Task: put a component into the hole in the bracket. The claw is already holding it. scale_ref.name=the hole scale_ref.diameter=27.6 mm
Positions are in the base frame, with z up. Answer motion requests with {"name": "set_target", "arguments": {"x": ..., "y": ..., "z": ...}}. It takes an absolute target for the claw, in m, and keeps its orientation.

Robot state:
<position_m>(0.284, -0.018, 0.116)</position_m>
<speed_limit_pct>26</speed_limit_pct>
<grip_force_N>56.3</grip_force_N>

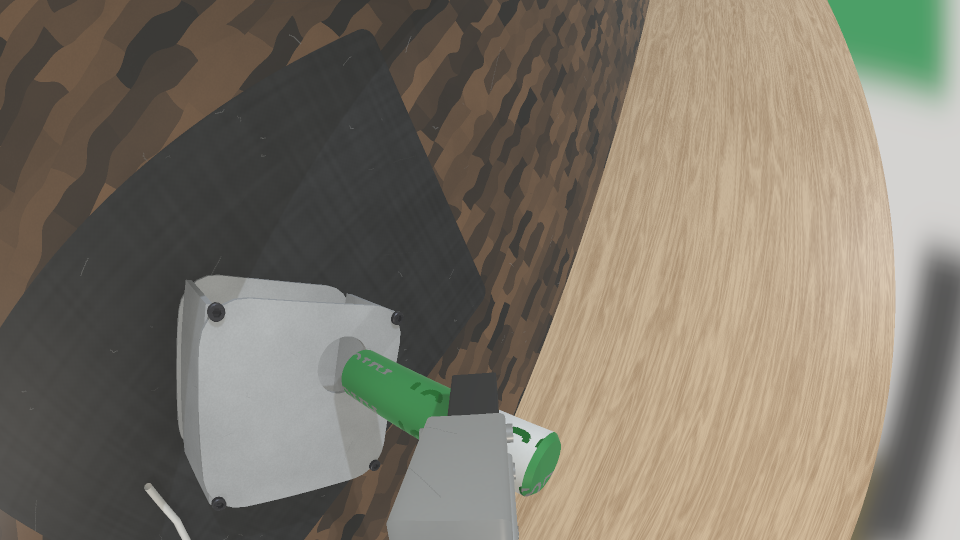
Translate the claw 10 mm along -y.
{"name": "set_target", "arguments": {"x": 0.284, "y": -0.028, "z": 0.116}}
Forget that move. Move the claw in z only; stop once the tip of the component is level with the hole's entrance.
{"name": "set_target", "arguments": {"x": 0.284, "y": -0.018, "z": 0.108}}
